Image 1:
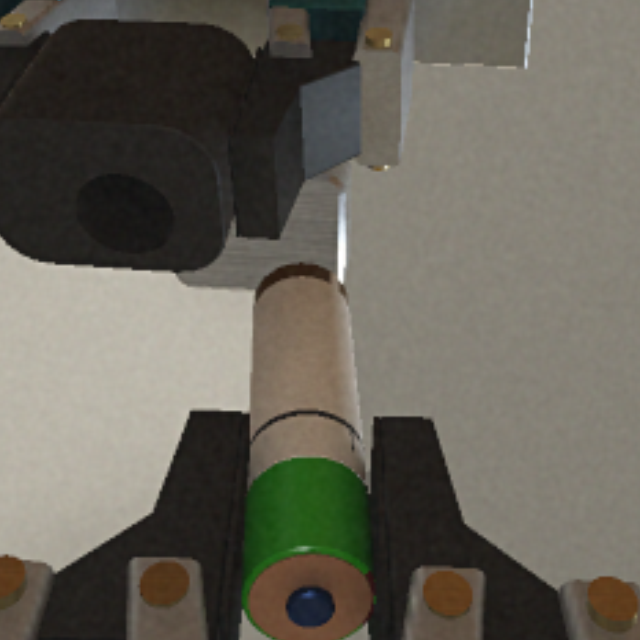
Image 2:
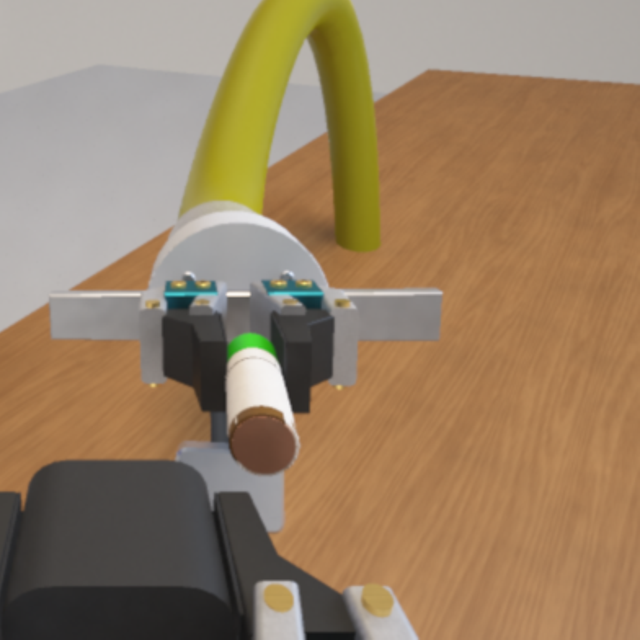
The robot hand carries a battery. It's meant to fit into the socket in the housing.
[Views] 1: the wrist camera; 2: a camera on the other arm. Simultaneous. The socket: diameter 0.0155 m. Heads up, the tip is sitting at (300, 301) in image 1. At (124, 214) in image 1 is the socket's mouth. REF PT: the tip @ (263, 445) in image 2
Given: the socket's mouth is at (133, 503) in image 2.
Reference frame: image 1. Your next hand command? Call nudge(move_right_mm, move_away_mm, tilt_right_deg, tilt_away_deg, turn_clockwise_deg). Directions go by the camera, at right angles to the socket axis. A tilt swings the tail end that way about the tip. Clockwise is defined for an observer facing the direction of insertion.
nudge(-29.3, -3.8, -6, 11, 0)
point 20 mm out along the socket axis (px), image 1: (80, 314)
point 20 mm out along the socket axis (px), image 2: (131, 440)
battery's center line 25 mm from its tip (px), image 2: (255, 393)
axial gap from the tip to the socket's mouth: 2.7 mm
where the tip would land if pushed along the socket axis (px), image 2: (266, 454)
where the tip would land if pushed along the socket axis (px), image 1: (303, 288)
